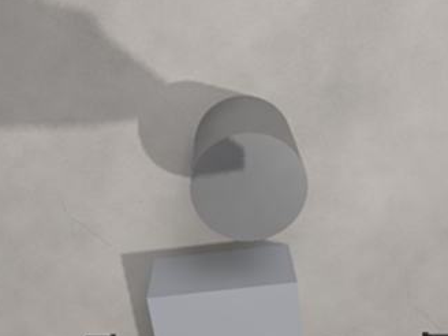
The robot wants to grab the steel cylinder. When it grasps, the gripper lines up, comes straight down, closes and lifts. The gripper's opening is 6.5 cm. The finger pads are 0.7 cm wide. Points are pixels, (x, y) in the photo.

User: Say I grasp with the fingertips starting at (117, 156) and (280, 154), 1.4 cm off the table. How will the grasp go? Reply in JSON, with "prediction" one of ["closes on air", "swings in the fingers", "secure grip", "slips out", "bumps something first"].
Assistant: {"prediction": "bumps something first"}
